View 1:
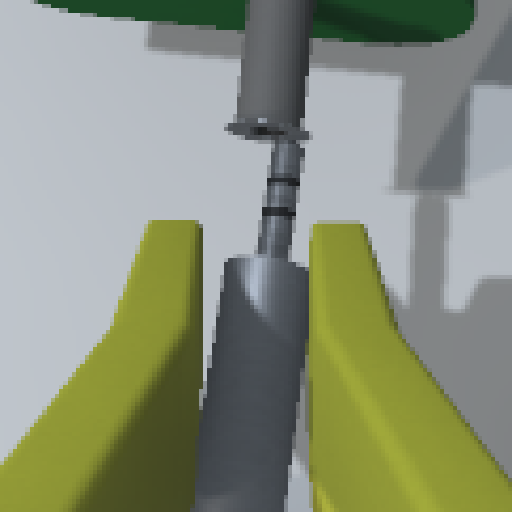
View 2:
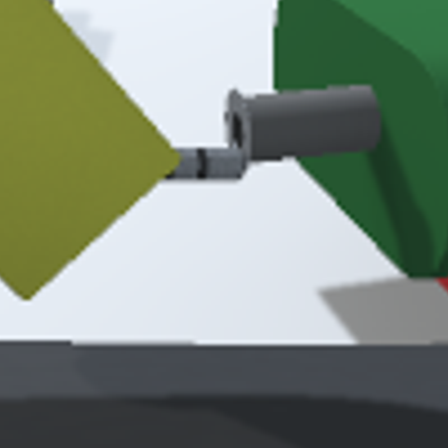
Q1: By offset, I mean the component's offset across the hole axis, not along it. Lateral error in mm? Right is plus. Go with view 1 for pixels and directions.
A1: 2 mm

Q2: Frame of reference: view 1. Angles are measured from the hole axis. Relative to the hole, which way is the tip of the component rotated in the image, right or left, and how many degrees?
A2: Right, 3 degrees

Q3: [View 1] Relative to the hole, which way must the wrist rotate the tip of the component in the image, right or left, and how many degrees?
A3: Left, 3 degrees

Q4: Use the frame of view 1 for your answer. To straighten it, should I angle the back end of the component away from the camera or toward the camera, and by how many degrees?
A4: Away from the camera, 6 degrees

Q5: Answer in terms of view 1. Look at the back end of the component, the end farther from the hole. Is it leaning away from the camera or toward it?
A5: Toward it

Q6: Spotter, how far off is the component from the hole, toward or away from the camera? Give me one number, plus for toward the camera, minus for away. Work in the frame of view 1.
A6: -3 mm

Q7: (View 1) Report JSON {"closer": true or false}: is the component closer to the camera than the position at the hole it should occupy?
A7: {"closer": false}
